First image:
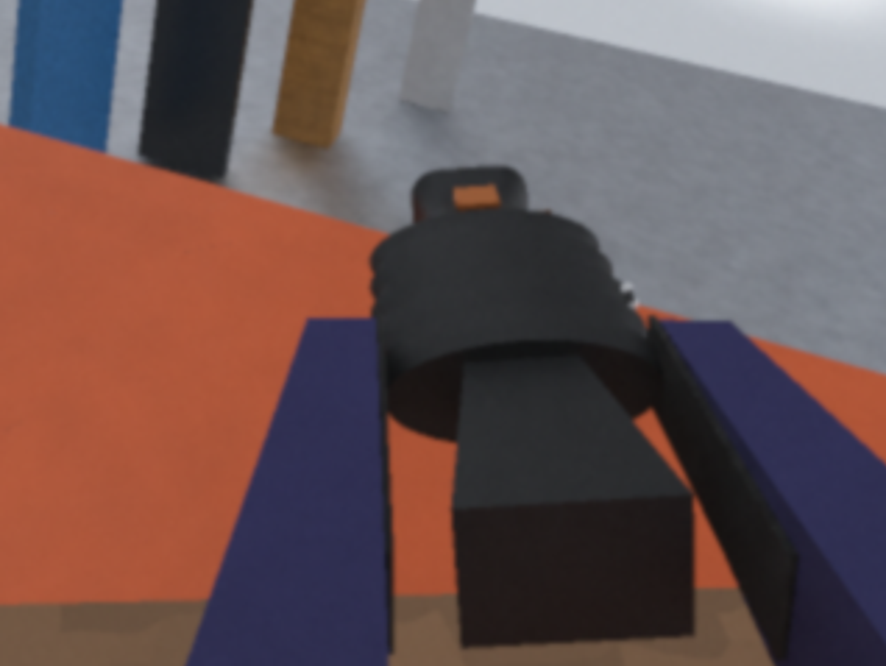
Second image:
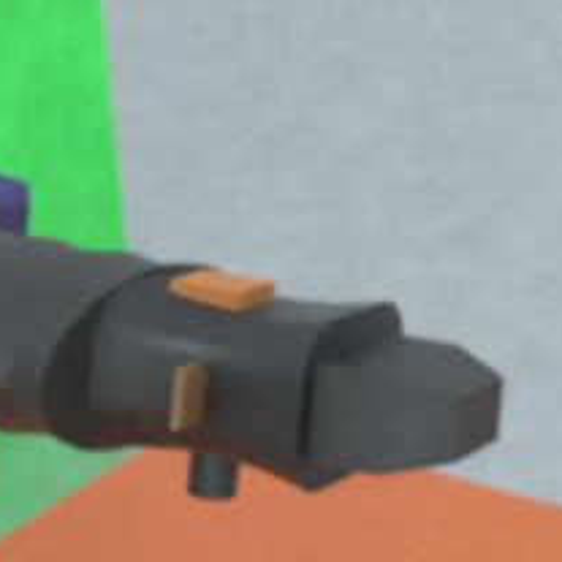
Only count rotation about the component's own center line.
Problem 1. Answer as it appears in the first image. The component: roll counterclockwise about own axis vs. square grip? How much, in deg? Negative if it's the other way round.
5

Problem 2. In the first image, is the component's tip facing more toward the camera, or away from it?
away

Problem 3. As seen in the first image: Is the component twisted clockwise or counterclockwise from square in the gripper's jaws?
counterclockwise
